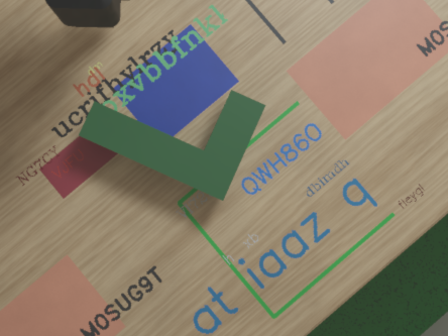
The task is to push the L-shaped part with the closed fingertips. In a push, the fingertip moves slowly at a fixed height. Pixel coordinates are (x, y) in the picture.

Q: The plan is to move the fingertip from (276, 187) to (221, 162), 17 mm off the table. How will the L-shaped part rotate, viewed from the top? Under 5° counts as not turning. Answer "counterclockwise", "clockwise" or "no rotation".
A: no rotation
